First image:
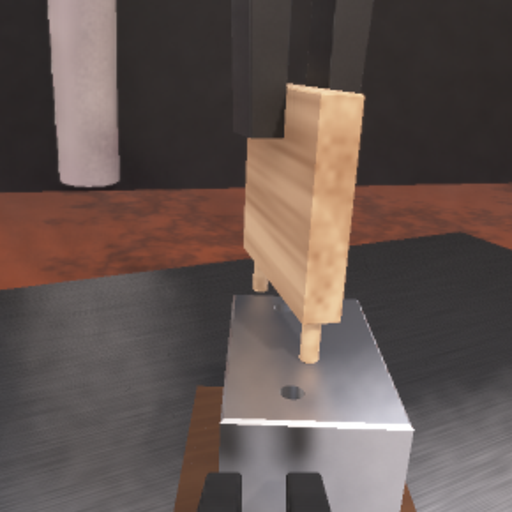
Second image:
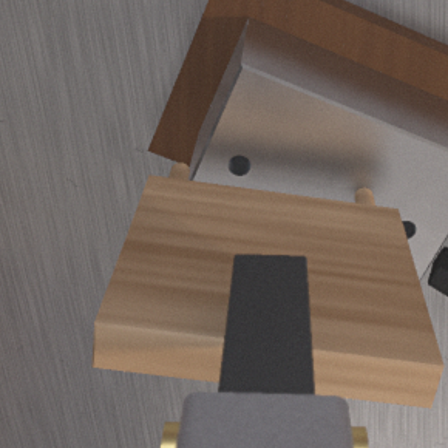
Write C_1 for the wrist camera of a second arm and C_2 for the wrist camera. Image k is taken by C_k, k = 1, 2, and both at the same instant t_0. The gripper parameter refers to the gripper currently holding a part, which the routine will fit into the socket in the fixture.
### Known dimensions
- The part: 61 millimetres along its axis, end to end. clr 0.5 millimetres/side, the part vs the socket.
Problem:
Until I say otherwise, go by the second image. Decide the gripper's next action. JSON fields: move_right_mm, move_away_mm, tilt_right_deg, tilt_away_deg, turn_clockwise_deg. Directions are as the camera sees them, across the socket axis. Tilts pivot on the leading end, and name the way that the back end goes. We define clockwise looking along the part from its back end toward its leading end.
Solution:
{"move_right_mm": 12.1, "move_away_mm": 5.0, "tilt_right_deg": 0, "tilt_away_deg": 0, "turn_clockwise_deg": 15}
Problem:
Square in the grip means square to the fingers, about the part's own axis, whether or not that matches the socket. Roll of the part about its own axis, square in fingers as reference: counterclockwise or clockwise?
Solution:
Clockwise
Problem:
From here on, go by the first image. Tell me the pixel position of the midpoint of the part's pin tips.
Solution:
(281, 320)
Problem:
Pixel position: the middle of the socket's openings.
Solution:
(286, 344)
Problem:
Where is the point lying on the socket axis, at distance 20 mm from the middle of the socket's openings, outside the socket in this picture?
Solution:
(292, 269)
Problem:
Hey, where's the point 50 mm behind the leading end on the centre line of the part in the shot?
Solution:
(293, 134)
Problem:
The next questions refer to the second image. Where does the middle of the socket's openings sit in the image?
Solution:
(323, 198)
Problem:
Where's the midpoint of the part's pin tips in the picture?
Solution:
(272, 182)
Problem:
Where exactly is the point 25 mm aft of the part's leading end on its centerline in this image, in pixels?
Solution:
(271, 240)
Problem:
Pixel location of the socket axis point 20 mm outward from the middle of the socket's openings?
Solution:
(328, 245)
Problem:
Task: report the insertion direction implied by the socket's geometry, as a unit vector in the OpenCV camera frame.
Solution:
[0.01, -0.38, 0.92]
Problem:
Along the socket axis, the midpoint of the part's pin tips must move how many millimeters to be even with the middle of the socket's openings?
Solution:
0 mm
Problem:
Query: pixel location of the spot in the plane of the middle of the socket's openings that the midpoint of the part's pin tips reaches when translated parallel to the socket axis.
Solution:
(272, 182)
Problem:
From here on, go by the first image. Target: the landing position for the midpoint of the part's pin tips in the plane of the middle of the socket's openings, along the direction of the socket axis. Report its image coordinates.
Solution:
(281, 321)
